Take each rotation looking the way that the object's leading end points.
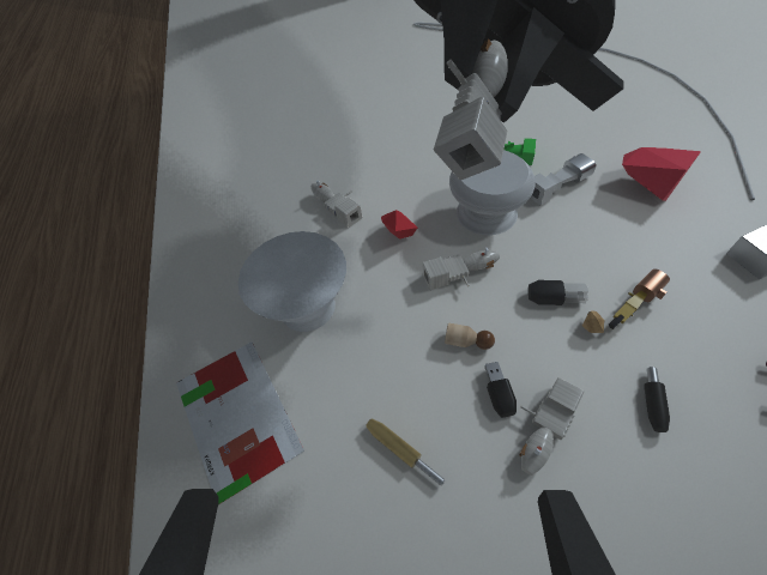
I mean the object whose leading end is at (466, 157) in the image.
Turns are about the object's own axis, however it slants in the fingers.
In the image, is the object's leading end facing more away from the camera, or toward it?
toward

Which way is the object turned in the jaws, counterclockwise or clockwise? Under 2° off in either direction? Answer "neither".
counterclockwise
